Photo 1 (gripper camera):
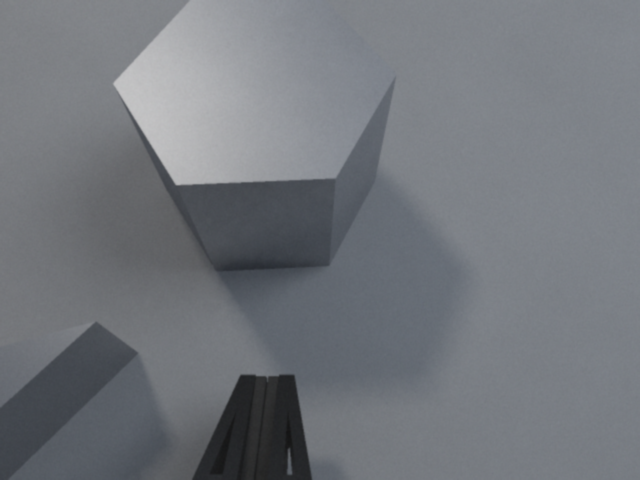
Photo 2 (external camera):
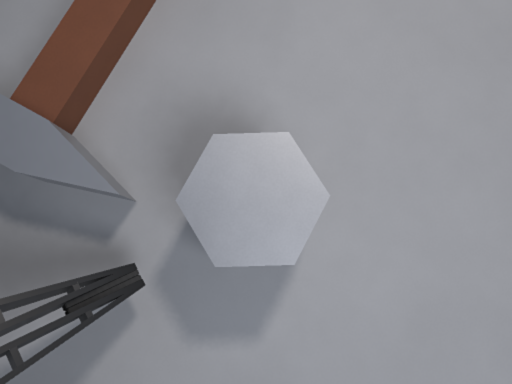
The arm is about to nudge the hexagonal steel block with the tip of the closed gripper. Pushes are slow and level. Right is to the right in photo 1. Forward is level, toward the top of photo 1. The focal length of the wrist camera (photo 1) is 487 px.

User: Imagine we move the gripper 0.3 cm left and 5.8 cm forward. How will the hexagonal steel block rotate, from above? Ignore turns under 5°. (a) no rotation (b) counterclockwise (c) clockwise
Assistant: a

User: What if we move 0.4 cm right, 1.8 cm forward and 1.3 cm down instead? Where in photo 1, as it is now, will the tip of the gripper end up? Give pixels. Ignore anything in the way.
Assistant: (289, 327)
